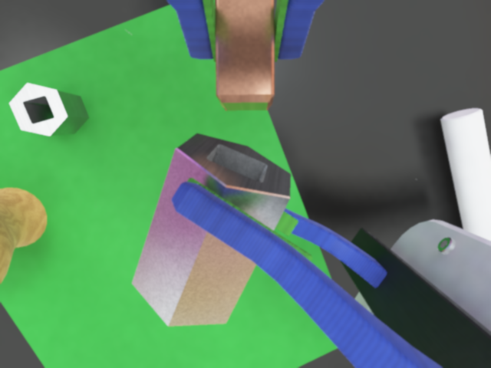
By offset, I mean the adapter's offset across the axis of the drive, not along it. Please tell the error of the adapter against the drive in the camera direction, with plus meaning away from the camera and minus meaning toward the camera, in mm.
-2.4 mm
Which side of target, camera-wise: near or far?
Near.
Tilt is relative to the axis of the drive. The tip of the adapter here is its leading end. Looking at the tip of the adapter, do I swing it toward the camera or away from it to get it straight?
Away
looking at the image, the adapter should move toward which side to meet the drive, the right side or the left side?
the right side
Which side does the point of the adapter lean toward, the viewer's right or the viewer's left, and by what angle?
The viewer's right, 22°
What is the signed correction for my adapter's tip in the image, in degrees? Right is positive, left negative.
-22°
